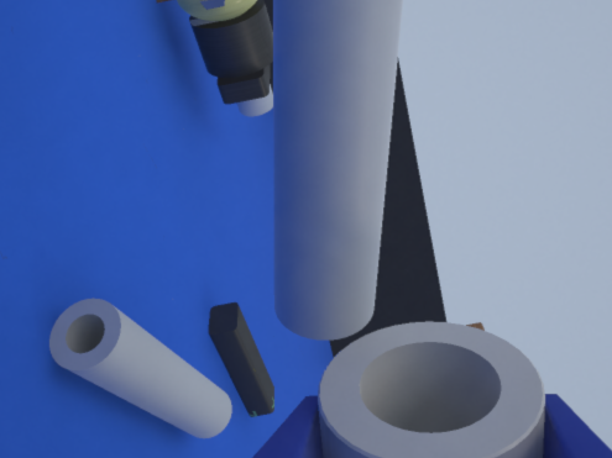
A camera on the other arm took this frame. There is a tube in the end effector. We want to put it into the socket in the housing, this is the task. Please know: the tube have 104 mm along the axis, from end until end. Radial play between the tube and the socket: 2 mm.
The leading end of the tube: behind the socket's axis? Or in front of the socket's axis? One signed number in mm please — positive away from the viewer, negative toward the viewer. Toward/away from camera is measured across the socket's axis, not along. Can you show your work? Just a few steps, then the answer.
Leading end at (324, 303), socket at (429, 383)
Gap along the axis ≈ 2.3 mm
Pushed straight in, it lands at (325, 314)
Its miss has a component of 75.5 px away from the viewer
Scale that way ≈ 3.24 px/mm
Offset = 75.5 / 3.24 = 23.3 mm
Answer: 23.3
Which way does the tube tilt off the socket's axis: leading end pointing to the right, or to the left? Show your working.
Leading end at (324, 303)
50 mm back along its center line: (335, 69)
If it were straight, that would be at (301, 51)
The difference has a component of 34.6 px to the right
At about 6.06 px/mm, that's 34.6 / 6.06 = 5.7 mm
Its rear end leans asin(5.7 / 50) = 7° that way, so its leading end points to the left
Answer: Left
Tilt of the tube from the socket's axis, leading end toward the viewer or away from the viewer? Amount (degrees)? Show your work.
If it were straight, the tube would be seen about 59° from end-on
It's seen about 47° from end-on
Its rear end leans 59 - 47 = 12° toward the viewer, so its leading end points away from the viewer
Answer: Away, 12°
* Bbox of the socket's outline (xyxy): [359, 342, 501, 432]
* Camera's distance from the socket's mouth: 12.5 cm
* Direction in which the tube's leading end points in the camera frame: [-0.07, 0.85, 0.52]
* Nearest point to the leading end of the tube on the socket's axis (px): (429, 371)
